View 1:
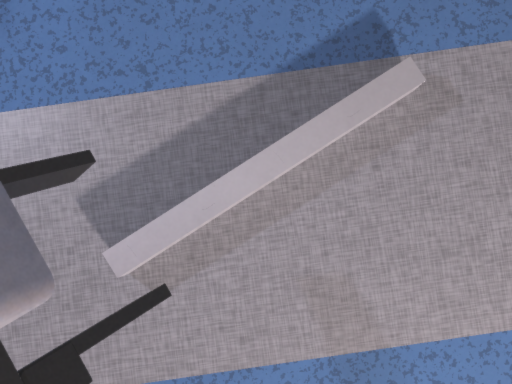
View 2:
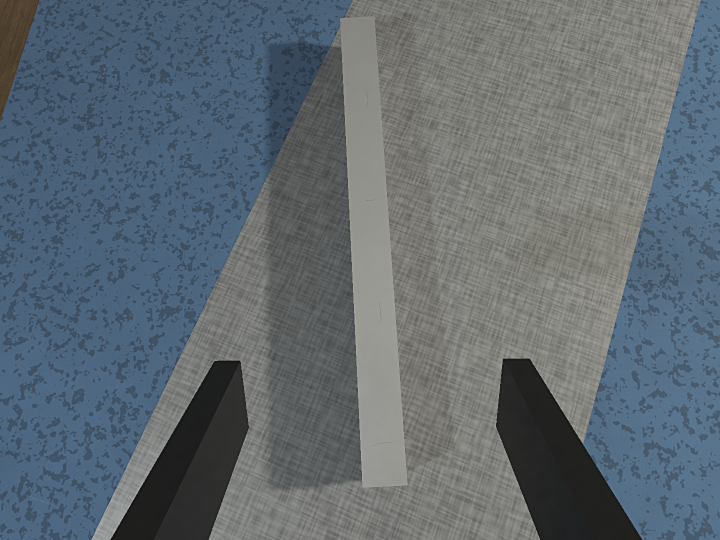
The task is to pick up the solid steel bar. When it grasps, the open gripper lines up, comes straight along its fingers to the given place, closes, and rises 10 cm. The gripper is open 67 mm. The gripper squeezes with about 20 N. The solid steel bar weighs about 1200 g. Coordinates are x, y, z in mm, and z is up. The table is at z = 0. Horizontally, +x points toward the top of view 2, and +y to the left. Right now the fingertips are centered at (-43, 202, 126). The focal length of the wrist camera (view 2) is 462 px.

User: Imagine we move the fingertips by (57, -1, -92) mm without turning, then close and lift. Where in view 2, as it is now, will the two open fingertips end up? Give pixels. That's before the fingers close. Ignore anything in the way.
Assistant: (304, 271) and (441, 269)

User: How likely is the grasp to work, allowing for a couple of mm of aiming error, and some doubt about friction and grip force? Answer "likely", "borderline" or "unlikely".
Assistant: unlikely

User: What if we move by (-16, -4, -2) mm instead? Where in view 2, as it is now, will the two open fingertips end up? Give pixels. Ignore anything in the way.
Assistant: (260, 453) and (516, 452)

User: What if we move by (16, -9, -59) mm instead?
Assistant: (311, 348) and (478, 347)
